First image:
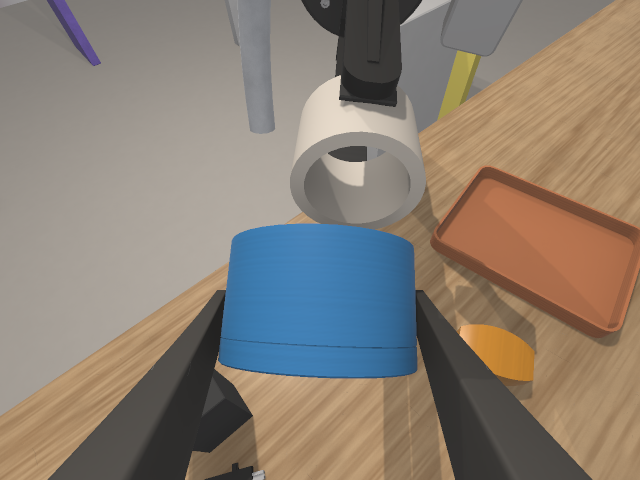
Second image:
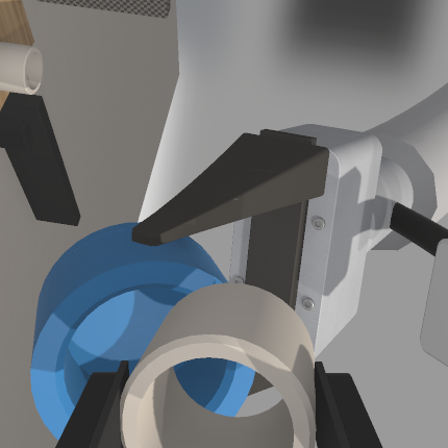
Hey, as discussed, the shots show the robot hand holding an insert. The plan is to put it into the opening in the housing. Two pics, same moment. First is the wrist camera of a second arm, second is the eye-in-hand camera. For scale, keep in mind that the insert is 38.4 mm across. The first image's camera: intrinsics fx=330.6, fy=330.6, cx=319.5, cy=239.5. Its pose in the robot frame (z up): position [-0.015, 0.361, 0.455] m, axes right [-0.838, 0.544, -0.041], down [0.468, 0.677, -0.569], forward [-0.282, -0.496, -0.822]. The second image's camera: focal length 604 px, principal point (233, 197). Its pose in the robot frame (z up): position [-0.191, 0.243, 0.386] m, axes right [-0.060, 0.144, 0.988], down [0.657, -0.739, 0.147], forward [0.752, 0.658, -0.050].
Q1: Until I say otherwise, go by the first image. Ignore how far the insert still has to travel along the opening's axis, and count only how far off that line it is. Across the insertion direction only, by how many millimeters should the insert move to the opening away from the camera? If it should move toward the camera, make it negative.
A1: +17.5 mm
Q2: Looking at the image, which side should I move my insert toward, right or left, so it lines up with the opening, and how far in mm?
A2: Left, 9.8 mm
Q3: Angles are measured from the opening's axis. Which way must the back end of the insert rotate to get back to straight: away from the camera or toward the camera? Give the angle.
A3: Toward the camera, 22°
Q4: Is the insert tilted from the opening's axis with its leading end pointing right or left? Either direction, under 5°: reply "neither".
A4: neither
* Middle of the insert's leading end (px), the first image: (356, 189)
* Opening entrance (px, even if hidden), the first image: (322, 250)
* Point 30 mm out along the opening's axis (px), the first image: (326, 167)
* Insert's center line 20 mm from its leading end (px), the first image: (356, 146)
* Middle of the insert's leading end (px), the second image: (233, 359)
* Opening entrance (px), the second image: (149, 368)
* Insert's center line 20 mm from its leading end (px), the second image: (221, 403)
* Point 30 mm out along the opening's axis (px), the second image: (168, 440)
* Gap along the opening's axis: 14.2 mm
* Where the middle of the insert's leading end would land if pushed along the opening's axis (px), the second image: (219, 332)
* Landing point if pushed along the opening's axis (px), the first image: (355, 237)
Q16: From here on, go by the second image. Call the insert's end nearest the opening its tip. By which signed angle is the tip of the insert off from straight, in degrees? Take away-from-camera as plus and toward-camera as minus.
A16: +10°
